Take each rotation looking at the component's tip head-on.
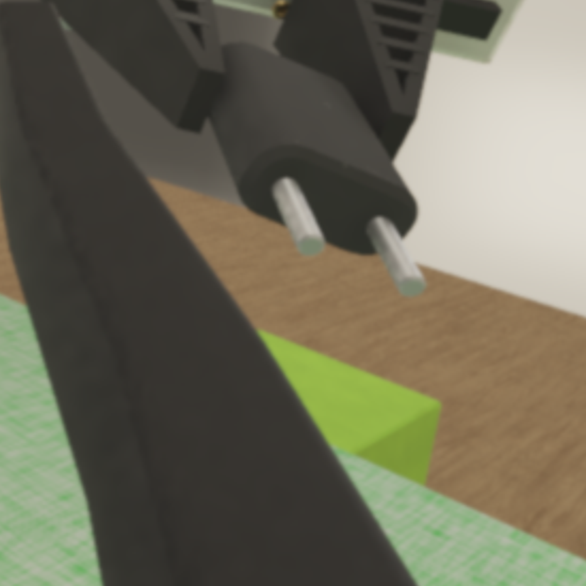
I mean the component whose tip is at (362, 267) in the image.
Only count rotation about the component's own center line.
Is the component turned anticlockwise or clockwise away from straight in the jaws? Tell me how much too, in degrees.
12° clockwise
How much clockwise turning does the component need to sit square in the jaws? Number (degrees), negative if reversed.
-12
